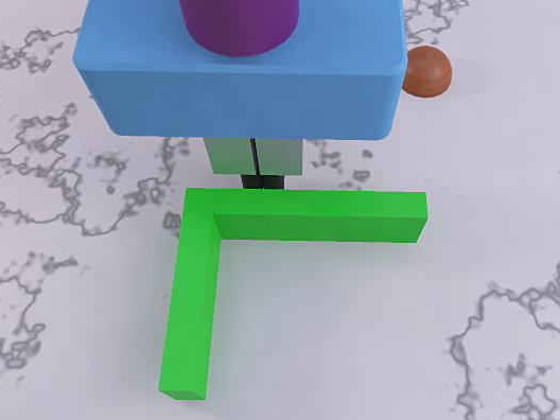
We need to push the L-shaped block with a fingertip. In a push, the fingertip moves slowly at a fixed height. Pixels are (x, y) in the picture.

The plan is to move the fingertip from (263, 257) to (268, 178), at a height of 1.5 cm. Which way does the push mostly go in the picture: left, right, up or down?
up

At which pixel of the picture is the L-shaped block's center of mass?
(261, 251)

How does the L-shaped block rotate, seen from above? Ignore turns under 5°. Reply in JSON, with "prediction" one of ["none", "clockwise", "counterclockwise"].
{"prediction": "none"}
